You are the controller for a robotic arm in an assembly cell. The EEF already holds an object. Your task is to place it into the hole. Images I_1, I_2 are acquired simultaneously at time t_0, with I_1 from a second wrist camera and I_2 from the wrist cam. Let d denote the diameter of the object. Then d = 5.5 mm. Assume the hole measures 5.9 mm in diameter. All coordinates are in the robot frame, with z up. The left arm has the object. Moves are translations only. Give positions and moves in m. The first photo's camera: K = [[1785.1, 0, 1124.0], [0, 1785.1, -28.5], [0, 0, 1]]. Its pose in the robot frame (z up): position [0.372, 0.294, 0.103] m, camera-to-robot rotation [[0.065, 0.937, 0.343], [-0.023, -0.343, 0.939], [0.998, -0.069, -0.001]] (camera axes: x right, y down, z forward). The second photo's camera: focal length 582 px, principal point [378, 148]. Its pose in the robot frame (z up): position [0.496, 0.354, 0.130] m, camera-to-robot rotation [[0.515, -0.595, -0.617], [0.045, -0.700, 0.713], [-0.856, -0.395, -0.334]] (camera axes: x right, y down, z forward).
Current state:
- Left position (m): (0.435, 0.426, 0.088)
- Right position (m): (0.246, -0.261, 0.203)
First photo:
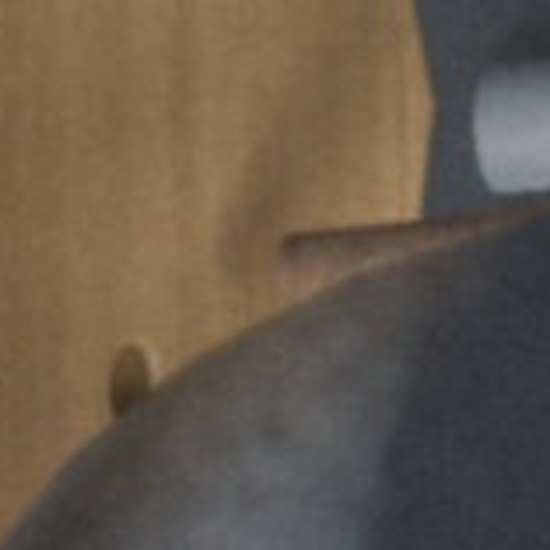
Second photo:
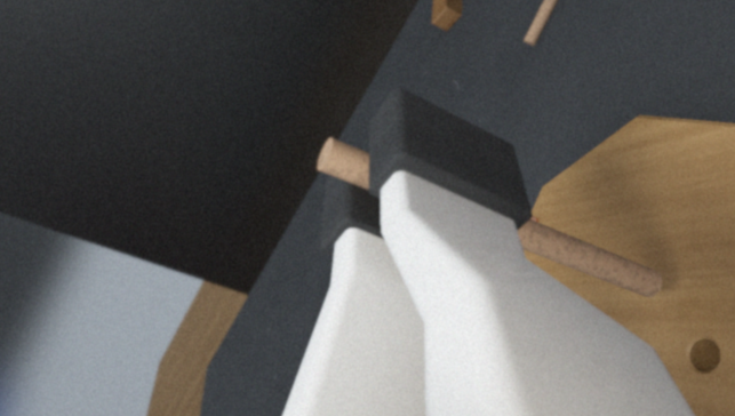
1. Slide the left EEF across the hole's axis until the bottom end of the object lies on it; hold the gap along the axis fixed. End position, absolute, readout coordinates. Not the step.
(0.437, 0.413, 0.088)
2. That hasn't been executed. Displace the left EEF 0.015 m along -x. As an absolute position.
(0.420, 0.426, 0.088)
